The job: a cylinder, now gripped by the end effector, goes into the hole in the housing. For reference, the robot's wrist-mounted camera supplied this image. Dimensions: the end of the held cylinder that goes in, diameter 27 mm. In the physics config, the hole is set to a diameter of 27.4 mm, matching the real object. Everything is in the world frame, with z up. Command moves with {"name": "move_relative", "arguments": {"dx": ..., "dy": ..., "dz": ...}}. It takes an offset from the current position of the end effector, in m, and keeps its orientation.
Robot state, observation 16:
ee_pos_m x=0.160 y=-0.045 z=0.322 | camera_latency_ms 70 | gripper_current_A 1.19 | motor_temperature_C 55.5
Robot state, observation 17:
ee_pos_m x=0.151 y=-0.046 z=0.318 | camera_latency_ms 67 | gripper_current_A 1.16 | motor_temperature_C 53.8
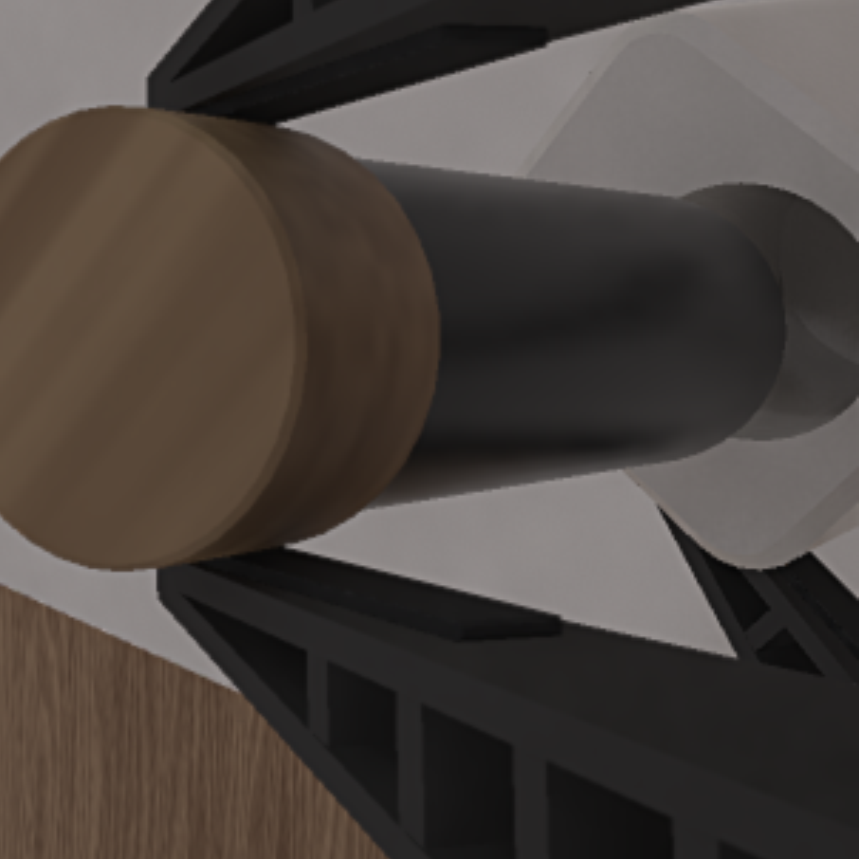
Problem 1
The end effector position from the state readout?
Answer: x=0.151 y=-0.046 z=0.318

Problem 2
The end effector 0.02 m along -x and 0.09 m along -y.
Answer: {"name": "move_relative", "arguments": {"dx": -0.020, "dy": -0.090, "dz": 0.000}}
